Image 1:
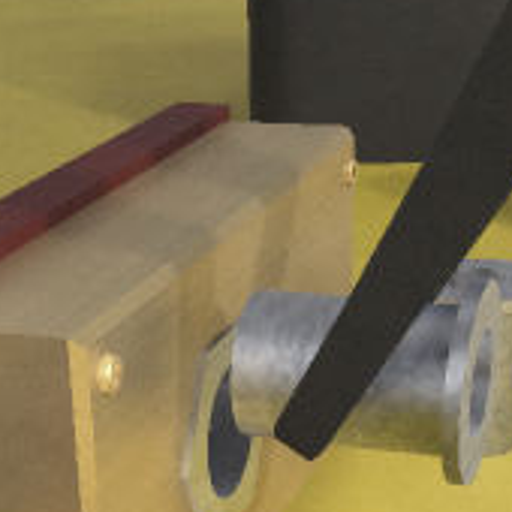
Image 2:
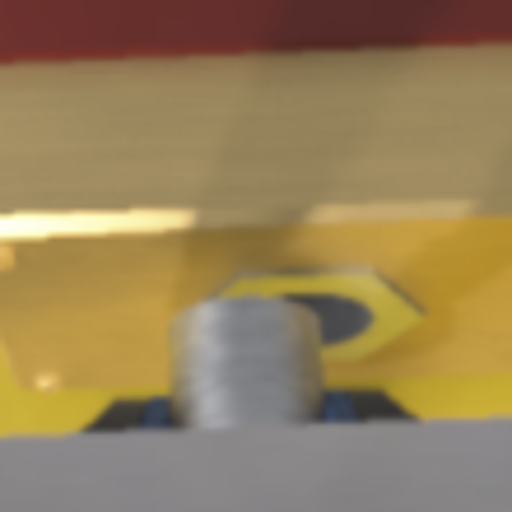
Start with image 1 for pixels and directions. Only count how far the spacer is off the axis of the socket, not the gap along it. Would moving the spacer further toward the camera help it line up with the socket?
No
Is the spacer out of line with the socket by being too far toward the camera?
Yes
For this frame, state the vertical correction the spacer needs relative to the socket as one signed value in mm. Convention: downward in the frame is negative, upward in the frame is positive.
-8.7 mm
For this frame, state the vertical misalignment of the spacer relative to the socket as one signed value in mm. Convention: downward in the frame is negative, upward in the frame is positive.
+8.7 mm
